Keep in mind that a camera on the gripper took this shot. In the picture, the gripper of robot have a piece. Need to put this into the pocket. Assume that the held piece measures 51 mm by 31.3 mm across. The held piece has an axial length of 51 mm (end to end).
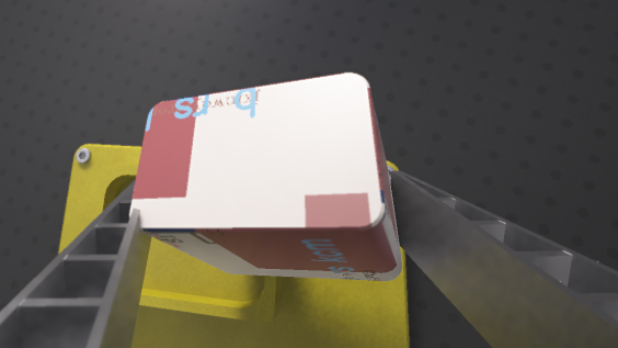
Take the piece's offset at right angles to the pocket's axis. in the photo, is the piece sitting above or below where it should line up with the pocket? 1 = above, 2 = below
1
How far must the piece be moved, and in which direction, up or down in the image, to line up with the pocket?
5.6 mm down
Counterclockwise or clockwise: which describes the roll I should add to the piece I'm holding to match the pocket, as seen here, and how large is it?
Clockwise, 4°.
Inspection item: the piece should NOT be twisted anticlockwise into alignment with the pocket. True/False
True
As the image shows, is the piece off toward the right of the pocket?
Yes
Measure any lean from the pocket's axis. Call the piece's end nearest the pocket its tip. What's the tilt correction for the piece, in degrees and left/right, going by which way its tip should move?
14° left
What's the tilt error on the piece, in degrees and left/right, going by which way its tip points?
14° right
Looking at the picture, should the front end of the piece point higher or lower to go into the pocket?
higher
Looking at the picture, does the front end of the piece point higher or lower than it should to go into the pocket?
lower
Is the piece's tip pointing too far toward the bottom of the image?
Yes
